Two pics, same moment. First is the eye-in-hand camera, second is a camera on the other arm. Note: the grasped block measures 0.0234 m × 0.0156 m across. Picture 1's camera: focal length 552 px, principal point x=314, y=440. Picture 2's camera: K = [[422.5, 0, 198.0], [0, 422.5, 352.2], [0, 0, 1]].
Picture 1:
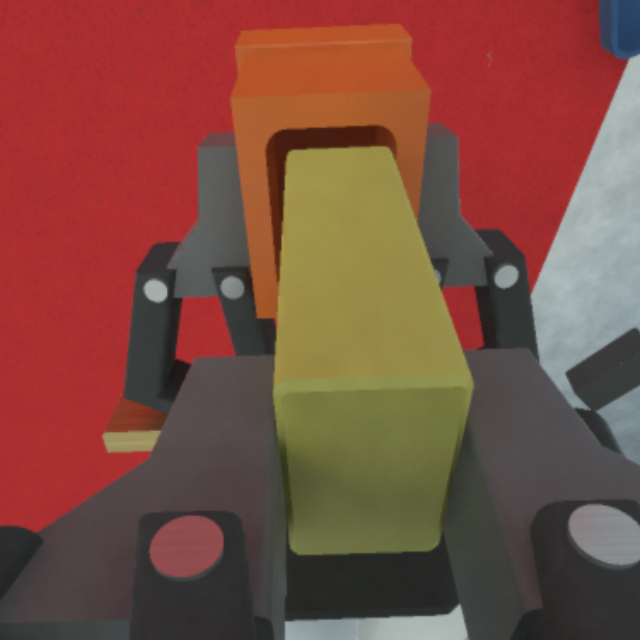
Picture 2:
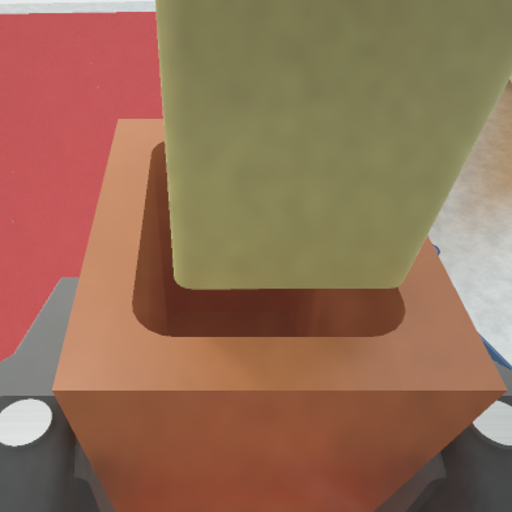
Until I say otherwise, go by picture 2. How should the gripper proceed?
It's lined up and straight, so push it straight in.
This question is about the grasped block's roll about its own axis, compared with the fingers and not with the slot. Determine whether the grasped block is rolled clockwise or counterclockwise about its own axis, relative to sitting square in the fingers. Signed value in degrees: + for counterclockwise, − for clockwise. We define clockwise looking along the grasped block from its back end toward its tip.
1
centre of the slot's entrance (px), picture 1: x=331, y=220
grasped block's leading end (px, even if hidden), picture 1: x=338, y=224
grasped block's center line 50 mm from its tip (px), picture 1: x=364, y=441
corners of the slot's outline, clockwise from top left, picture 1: x=263, y=129, x=398, y=124, x=387, y=293, x=278, y=297
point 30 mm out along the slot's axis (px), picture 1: x=342, y=319
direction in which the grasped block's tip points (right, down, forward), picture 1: [-0.02, -0.70, 0.71]
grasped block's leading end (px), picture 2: x=271, y=196
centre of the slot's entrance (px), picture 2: x=256, y=214
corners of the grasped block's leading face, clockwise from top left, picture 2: x=188, y=132, x=331, y=132, x=392, y=288, x=184, y=289
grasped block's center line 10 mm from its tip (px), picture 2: x=291, y=58
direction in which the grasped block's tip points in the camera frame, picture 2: [0.00, 0.60, 0.80]
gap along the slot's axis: 2 mm
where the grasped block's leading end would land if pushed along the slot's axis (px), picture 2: x=268, y=215
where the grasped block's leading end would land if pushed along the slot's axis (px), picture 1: x=338, y=220
